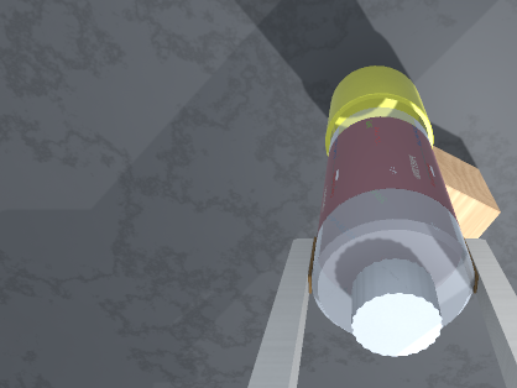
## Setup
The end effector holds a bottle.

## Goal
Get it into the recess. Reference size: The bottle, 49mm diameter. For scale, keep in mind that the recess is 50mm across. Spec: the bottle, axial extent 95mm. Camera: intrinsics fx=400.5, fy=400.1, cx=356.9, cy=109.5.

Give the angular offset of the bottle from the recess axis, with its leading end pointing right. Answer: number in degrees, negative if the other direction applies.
0.1

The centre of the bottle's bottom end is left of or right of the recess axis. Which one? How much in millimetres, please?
0.3 mm left

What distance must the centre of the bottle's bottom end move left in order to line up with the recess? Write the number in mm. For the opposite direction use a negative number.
-0.3

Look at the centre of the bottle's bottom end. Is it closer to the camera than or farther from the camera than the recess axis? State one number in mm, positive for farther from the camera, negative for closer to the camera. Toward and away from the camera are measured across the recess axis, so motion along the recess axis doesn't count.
-0.2

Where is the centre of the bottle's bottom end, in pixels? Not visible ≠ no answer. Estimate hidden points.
[379, 151]

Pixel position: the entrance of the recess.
[379, 143]

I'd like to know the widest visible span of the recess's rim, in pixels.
99

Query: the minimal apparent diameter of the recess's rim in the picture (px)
87

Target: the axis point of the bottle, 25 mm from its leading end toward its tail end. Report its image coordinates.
[382, 180]

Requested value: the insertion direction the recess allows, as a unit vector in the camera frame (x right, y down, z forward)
[0.00, -0.40, 0.92]

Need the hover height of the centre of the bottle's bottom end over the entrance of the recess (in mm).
8.3

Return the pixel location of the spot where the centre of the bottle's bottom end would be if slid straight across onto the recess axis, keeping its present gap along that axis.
[380, 151]

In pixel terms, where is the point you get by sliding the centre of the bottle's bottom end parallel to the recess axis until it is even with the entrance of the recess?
[378, 143]
